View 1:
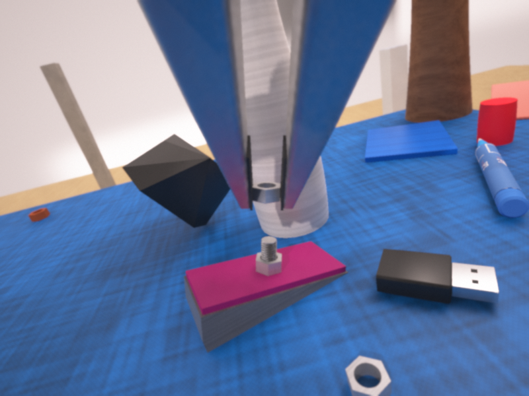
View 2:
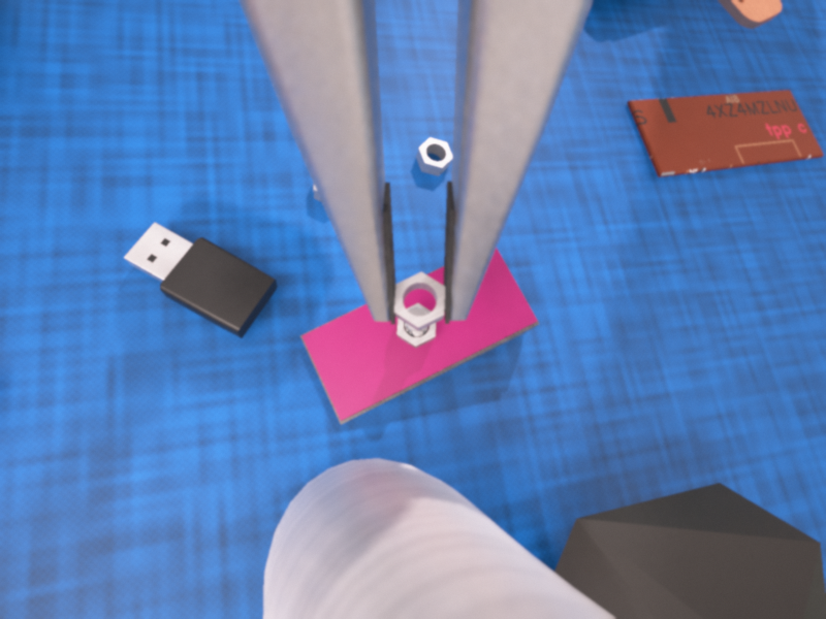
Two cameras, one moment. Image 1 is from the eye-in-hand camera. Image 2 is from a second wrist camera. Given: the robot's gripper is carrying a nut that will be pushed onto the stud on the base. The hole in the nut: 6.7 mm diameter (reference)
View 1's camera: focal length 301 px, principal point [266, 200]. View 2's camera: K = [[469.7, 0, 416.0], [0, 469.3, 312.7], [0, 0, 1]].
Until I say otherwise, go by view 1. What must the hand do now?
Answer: Shift the nut 0.9 mm to the right. Then guide it straight on.
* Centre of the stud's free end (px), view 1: [269, 239]
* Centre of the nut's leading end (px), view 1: [266, 199]
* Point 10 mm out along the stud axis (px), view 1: [269, 214]
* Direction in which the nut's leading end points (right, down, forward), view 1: [0.00, 0.95, 0.32]
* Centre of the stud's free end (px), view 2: [416, 319]
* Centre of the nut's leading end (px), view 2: [419, 304]
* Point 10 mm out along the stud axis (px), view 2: [416, 310]
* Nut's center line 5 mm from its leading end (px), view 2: [419, 299]
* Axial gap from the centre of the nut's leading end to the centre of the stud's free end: 16.1 mm
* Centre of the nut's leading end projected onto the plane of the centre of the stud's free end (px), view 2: [420, 318]
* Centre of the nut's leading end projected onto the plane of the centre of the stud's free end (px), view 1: [266, 239]
